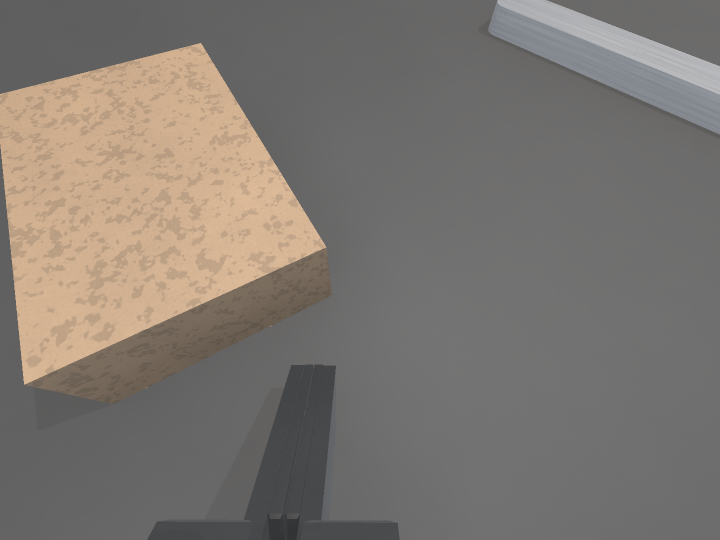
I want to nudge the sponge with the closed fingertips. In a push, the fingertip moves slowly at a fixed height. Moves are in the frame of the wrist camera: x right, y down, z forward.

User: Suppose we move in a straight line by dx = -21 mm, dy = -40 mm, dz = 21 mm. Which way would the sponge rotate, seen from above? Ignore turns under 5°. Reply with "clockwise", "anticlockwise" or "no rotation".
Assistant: anticlockwise

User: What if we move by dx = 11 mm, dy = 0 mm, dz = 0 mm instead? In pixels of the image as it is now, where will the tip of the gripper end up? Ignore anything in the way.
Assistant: [356, 394]

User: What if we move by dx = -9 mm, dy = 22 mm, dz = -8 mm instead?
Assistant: [272, 496]
